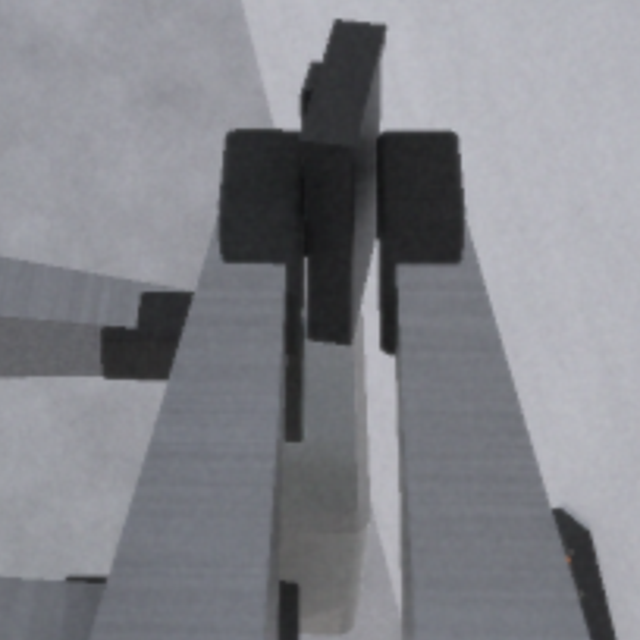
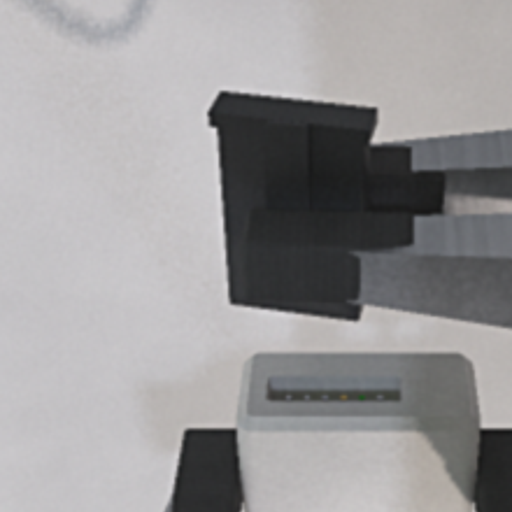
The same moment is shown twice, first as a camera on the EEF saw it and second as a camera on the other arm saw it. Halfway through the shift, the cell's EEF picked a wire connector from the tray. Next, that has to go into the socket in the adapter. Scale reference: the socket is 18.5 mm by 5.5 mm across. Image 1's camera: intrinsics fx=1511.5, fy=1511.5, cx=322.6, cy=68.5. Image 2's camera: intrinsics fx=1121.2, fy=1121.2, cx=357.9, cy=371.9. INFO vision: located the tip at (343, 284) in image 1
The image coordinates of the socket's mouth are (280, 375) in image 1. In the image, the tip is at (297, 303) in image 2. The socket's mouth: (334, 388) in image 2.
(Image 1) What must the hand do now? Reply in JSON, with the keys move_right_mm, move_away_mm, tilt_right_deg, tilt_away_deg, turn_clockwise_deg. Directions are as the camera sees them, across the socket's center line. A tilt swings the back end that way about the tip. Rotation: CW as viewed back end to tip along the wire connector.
{"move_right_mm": -6.1, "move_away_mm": -5.4, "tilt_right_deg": 4, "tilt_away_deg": 1, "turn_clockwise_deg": -11}
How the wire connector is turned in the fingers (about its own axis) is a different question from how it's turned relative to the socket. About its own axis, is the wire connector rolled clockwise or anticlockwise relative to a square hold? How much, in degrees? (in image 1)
10° clockwise
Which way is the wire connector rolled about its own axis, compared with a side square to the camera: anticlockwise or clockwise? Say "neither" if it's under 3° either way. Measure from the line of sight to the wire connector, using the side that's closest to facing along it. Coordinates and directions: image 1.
Clockwise
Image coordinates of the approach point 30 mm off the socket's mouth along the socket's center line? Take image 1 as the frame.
(293, 172)
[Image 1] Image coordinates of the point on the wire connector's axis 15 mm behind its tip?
(343, 184)
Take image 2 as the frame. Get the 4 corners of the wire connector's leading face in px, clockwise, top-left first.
(238, 284), (366, 301), (359, 323), (228, 306)
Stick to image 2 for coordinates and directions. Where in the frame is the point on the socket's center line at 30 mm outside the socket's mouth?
(331, 192)
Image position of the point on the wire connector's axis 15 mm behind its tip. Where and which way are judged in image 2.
(295, 209)
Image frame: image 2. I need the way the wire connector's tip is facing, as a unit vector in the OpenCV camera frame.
[-0.02, 0.75, 0.66]
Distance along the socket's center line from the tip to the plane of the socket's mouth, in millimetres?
9.6 mm
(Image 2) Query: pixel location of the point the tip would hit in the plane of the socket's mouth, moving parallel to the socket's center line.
(299, 360)
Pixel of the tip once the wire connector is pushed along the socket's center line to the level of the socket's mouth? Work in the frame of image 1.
(337, 343)
